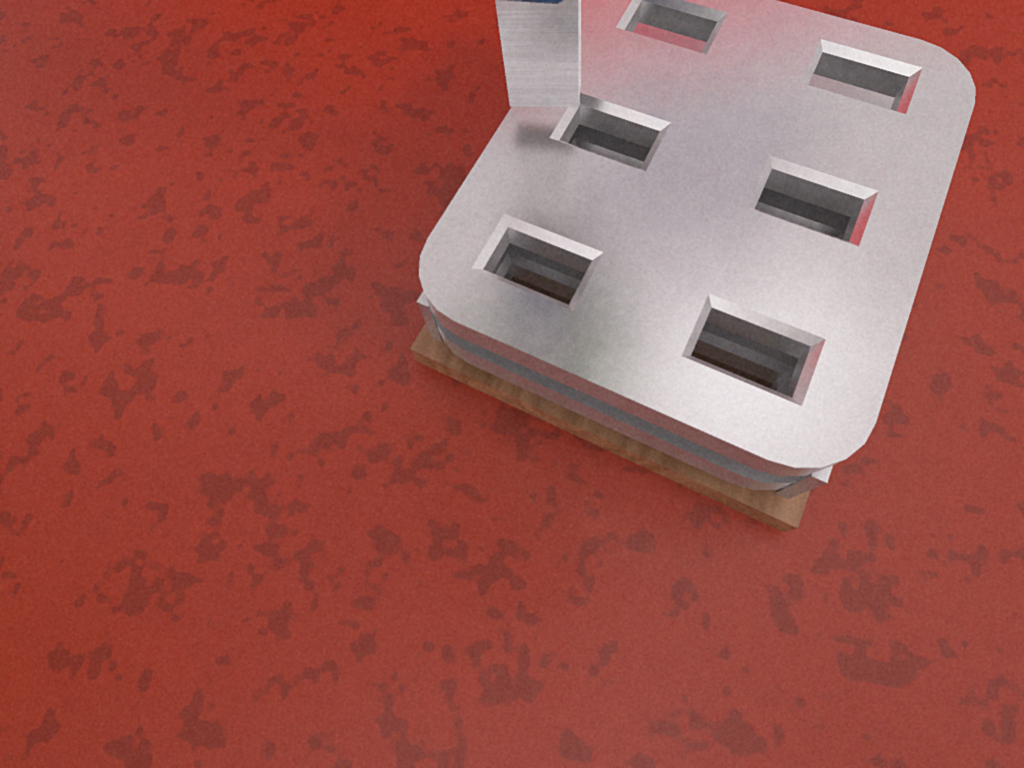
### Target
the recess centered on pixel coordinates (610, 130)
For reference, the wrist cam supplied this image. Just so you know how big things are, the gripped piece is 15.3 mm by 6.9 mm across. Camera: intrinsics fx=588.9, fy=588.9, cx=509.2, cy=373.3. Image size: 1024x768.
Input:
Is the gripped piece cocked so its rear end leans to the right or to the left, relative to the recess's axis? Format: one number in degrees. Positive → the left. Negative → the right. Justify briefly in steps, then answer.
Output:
Tip at (545, 94)
20 mm back along its center line: (539, 11)
If it were straight, that would be at (545, 11)
The difference has a component of 5.3 px to the left
At about 5.18 px/mm, that's 5.3 / 5.18 = 1.0 mm
Its rear end leans asin(1.0 / 20) = 3° that way, so its tip points to the right
Answer: +3
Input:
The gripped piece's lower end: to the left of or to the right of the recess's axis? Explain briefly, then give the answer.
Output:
Tip at (545, 94), recess at (610, 130)
Gap along the axis ≈ 6.5 mm
Pushed straight in, it lands at (545, 117)
Its miss has a component of 65.4 px to the left
Scale that way ≈ 4.32 px/mm
Offset = 65.4 / 4.32 = 15.1 mm
Answer: left
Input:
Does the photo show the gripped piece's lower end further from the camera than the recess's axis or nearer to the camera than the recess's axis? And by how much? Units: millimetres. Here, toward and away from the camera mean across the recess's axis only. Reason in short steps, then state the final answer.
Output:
Tip at (545, 94), recess at (610, 130)
Gap along the axis ≈ 6.5 mm
Pushed straight in, it lands at (545, 117)
Its miss has a component of 11.5 px further from the camera
Scale that way ≈ 3.36 px/mm
Offset = 11.5 / 3.36 = 3.4 mm
Answer: further, 3.4 mm
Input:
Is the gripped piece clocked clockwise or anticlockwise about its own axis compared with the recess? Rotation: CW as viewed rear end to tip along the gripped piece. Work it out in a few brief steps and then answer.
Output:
Across its tip, its midline runs from (511, 94) to (579, 95)
Matched to the recess, that would run from (515, 85) to (576, 104)
So it's rolled about 20° anticlockwise
Answer: anticlockwise
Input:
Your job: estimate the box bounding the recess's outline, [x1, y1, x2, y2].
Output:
[559, 98, 661, 163]
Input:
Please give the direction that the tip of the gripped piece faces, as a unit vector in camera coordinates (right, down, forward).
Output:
[0.11, 0.36, 0.93]
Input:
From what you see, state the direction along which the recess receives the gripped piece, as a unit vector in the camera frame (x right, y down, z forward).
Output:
[0.06, 0.36, 0.93]
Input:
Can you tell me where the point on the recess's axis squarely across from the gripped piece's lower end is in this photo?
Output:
(613, 108)
